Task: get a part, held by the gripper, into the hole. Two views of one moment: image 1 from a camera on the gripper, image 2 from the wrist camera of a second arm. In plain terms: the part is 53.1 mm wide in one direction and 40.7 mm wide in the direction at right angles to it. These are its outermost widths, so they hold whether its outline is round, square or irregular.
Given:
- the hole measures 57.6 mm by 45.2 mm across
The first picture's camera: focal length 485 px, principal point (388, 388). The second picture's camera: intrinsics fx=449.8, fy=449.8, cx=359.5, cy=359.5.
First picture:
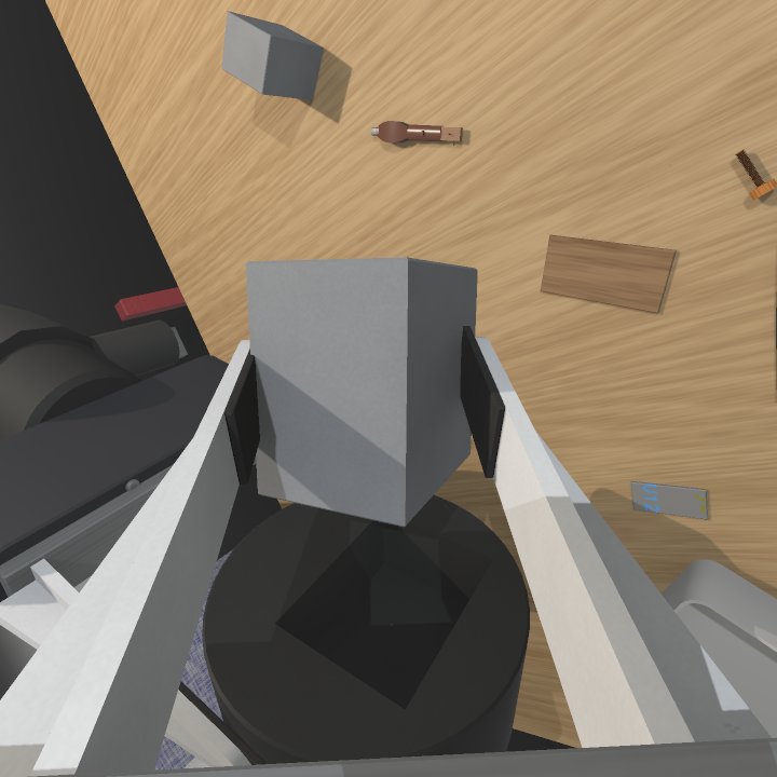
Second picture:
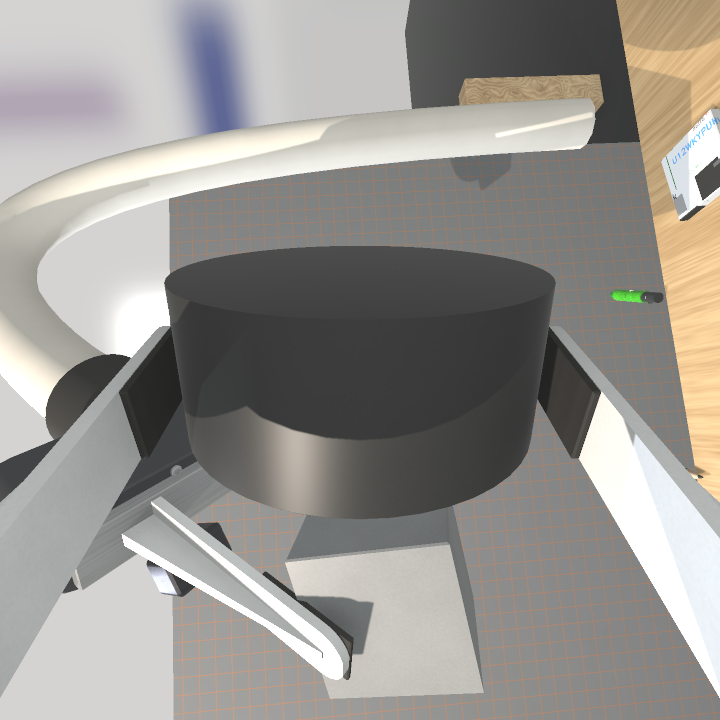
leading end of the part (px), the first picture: (375, 473)
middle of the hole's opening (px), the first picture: (391, 589)
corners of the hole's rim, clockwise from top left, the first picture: (382, 510), (493, 559), (405, 709), (274, 623)
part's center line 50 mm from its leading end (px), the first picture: (375, 295)
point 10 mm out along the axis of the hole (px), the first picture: (390, 566)
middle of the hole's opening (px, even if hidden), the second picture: (367, 398)
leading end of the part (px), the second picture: (372, 513)
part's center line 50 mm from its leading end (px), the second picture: (403, 628)
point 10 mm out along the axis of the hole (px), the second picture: (367, 425)
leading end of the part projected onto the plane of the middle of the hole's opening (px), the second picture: (373, 406)
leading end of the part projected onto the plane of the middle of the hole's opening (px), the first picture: (379, 577)
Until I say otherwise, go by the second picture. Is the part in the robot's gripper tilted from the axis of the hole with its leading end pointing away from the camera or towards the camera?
away
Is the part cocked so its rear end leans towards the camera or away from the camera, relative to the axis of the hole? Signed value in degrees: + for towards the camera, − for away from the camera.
8
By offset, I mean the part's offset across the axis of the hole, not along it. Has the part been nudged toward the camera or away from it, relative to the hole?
Toward it
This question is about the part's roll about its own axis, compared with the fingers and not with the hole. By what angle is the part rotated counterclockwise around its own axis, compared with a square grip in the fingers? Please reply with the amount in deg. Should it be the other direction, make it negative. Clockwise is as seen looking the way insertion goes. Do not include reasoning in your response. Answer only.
-28
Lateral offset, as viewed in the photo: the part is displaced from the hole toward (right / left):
Right
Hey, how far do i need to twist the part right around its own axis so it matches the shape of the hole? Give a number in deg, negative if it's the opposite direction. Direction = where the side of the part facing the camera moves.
8
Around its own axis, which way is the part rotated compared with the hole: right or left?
left
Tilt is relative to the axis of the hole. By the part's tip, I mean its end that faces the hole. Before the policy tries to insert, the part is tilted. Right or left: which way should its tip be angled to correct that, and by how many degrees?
Right, 14 degrees
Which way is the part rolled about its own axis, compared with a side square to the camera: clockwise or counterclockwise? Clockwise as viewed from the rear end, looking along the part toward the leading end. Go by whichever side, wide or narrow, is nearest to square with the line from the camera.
counterclockwise
